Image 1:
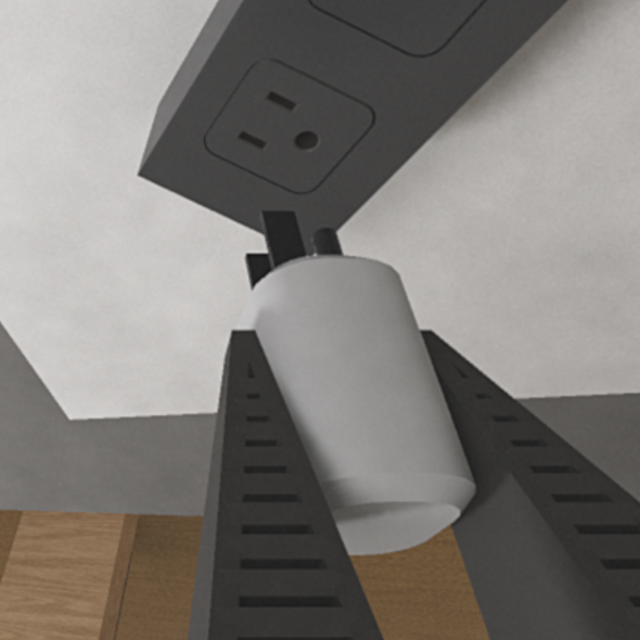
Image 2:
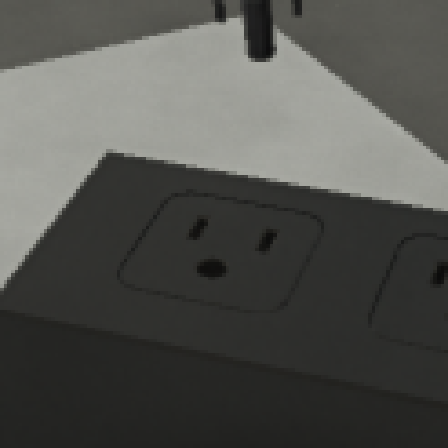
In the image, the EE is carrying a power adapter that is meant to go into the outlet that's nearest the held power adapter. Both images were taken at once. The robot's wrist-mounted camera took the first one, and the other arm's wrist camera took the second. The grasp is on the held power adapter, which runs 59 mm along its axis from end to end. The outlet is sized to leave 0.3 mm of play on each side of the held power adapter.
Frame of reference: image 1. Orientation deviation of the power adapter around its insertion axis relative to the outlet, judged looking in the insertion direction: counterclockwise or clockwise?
counterclockwise
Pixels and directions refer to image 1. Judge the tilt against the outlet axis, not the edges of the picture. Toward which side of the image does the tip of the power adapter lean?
Left
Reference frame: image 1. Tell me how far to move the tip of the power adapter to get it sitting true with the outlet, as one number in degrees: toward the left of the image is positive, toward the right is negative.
-14°
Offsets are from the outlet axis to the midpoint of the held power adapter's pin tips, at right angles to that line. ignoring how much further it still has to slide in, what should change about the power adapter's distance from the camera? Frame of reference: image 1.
make it farther
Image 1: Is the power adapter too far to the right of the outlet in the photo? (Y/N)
Y
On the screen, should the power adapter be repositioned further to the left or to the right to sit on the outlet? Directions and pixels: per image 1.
It should be repositioned further to the left.
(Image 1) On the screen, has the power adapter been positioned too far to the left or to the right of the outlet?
It has been positioned too far to the right.
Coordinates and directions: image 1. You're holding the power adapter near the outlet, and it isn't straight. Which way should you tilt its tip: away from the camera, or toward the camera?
away
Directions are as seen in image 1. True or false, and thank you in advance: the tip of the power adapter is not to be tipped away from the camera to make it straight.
False
